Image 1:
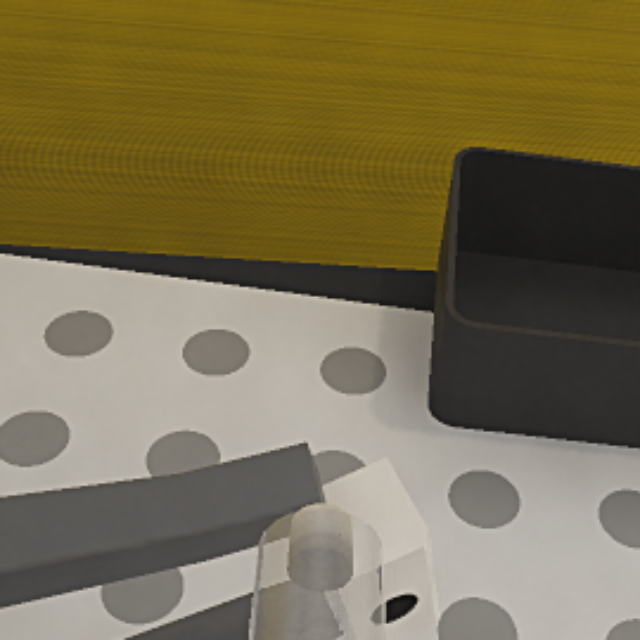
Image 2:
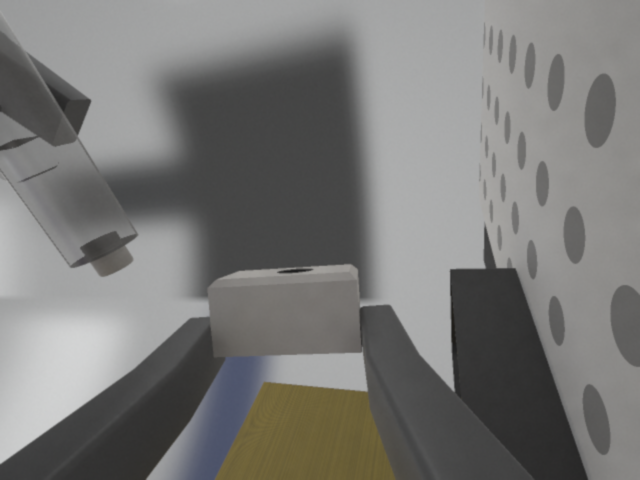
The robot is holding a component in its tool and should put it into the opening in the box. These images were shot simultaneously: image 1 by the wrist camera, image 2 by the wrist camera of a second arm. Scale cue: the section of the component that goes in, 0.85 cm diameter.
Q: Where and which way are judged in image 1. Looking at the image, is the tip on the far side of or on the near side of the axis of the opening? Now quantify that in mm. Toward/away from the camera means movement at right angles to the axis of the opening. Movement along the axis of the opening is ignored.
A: 44.2 mm to the near side
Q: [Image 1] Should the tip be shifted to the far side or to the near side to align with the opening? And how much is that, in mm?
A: 44.2 mm to the far side
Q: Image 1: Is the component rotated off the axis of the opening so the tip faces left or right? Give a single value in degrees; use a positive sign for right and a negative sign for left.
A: 19.5
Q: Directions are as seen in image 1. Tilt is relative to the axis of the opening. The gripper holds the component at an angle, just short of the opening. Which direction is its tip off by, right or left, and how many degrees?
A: Right, 19.5 degrees
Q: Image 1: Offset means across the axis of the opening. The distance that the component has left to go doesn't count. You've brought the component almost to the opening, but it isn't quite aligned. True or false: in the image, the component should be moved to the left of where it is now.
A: False
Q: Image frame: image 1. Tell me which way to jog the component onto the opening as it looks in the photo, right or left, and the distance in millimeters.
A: Right, 4.1 millimeters
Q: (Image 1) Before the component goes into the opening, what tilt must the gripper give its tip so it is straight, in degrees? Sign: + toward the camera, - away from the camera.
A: +16.8°
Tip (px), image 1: (322, 525)
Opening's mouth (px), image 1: (394, 609)
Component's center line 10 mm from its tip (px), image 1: (320, 580)
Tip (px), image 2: (117, 267)
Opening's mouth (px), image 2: (295, 270)
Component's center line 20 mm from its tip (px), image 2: (68, 195)
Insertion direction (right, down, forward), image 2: [0.07, 1.00, 0.04]
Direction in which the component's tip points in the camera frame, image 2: [0.35, 0.86, 0.36]
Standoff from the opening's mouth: 4.3 mm
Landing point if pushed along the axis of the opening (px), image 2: (119, 284)
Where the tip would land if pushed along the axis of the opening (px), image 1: (310, 501)
